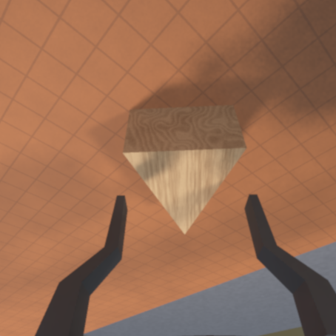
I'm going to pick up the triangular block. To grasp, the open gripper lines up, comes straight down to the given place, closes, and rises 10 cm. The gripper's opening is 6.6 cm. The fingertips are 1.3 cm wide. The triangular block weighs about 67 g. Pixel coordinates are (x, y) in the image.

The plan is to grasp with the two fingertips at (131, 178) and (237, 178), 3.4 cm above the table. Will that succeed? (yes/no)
yes
